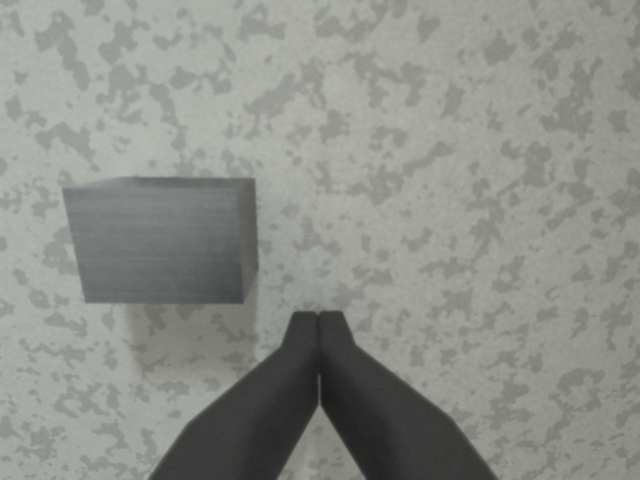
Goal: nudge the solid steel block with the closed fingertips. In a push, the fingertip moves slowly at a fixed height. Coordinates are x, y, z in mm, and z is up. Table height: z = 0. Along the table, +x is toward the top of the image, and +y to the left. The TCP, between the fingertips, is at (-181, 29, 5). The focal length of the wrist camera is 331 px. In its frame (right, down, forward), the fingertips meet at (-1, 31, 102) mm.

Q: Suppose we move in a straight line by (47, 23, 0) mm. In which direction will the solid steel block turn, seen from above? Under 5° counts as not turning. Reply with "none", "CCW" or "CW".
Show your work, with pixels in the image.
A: The push goes from (318, 341) to (233, 188).
In the image, it goes mostly up.
The center of mass is at (177, 235). Projected to the push's height, it's at (186, 229).
The push's line passes right of the center of mass.
Pushing up, right of the center of mass, turns it counterclockwise.
Answer: CCW
